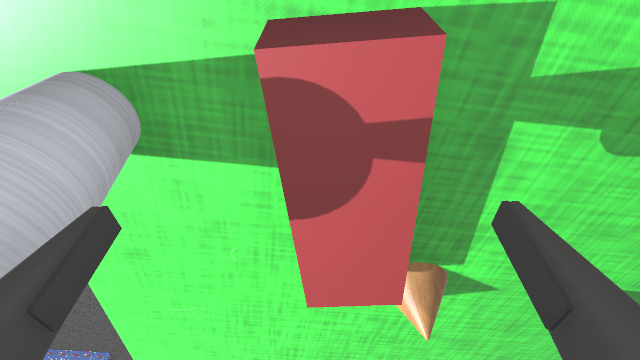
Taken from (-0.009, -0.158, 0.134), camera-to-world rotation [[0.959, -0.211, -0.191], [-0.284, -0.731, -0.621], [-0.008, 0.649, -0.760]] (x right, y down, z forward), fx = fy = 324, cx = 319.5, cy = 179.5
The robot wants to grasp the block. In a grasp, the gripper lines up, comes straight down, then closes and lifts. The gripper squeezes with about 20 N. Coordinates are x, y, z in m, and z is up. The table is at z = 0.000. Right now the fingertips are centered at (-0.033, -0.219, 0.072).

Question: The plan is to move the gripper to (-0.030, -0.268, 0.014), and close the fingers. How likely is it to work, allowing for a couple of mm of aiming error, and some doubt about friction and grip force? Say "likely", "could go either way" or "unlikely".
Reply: likely

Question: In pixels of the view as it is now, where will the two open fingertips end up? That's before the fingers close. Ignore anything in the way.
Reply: (240, 194) and (449, 191)

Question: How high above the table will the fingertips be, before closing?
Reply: 0.014 m

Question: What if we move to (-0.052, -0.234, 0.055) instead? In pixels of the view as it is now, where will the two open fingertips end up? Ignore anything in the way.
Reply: (122, 219) and (416, 216)

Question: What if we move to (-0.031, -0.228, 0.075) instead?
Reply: (138, 242) and (504, 238)

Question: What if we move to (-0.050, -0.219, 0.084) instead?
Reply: (40, 260) and (442, 256)

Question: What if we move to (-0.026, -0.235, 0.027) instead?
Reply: (208, 157) and (467, 153)

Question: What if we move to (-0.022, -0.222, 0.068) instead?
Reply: (159, 203) and (528, 199)

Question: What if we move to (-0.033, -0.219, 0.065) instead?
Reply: (126, 200) and (486, 195)

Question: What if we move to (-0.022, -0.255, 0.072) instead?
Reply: (212, 278) and (524, 276)
